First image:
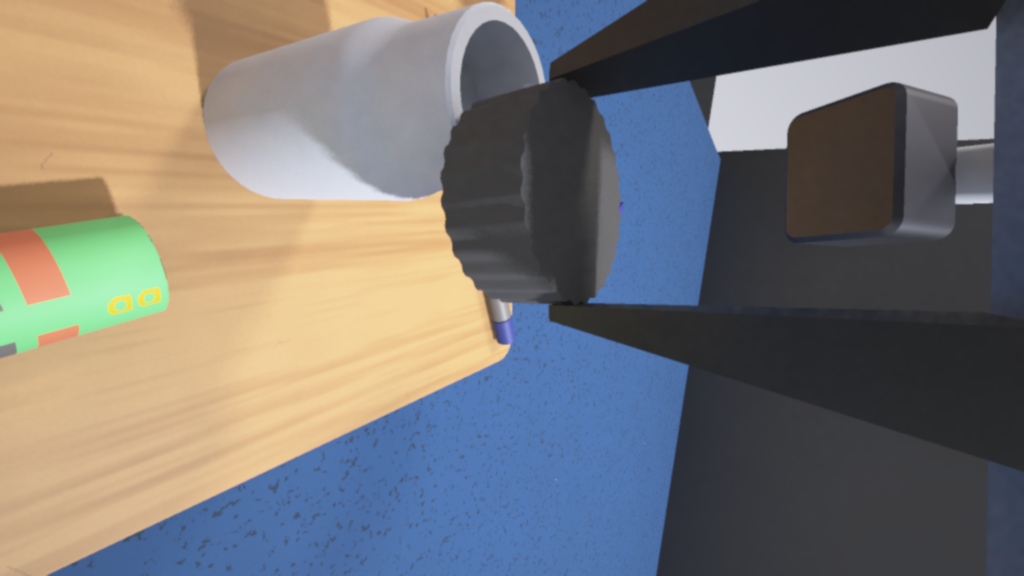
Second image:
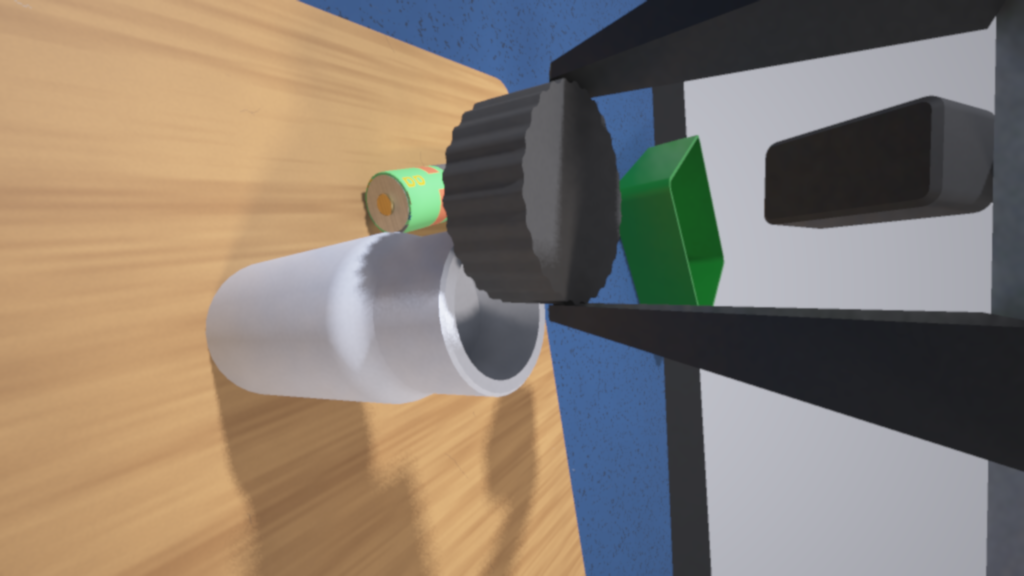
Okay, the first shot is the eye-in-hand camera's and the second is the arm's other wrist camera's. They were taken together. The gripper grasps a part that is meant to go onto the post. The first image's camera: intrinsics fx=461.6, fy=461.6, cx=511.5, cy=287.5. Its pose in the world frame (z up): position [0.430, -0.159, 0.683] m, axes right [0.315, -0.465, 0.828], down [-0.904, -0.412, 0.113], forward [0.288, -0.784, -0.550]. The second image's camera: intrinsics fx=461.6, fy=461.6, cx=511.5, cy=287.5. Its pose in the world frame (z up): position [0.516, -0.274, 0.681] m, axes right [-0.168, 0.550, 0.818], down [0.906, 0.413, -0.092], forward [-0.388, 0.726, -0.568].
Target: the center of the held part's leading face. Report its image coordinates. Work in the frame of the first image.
[508, 203]

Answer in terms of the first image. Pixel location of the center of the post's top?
[506, 100]

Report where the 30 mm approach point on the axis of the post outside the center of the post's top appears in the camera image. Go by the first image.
[669, 78]

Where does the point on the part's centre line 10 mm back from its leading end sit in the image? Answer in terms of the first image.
[556, 198]

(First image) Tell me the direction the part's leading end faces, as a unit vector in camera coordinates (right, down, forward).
[-0.83, -0.01, 0.56]

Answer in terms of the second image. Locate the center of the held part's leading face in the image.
[509, 203]

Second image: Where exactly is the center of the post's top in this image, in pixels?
[502, 308]

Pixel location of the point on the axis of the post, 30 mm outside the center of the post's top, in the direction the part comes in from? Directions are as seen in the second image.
[665, 294]

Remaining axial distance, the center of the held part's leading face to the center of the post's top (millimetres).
3.1 mm

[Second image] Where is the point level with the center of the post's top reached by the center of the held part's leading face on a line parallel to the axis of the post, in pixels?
[496, 206]

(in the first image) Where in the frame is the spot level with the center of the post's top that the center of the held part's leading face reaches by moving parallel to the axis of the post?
[494, 203]

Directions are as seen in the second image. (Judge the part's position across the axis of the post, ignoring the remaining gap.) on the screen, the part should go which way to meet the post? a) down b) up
a

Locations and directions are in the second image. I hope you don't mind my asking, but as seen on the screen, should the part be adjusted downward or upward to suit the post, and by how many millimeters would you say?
Downward, 18.9 mm

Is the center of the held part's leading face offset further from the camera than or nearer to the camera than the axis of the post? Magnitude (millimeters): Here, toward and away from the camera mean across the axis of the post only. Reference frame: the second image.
3.3 mm further

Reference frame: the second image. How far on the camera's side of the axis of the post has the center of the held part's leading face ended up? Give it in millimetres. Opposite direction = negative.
-3.3

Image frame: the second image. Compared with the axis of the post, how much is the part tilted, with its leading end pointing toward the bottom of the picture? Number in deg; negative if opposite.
-5.9
